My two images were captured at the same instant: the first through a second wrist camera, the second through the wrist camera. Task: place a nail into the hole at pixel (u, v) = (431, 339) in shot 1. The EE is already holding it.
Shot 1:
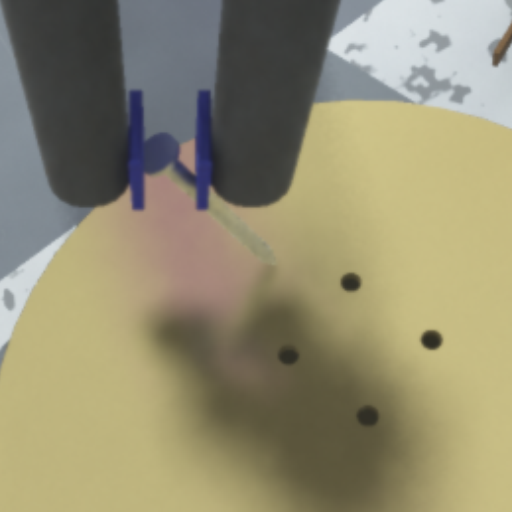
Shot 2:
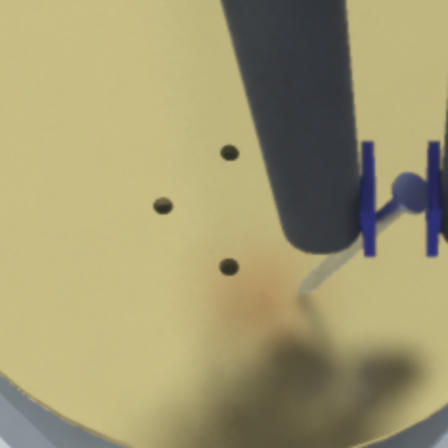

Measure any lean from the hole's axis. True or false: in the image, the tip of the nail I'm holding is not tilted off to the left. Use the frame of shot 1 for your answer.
True

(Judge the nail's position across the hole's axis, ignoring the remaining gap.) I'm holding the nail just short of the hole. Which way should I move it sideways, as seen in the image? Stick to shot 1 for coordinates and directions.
Right.

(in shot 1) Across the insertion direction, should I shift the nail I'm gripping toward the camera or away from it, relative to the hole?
I should shift it toward the camera.

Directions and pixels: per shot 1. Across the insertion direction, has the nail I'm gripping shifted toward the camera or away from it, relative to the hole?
It has shifted away from the camera.
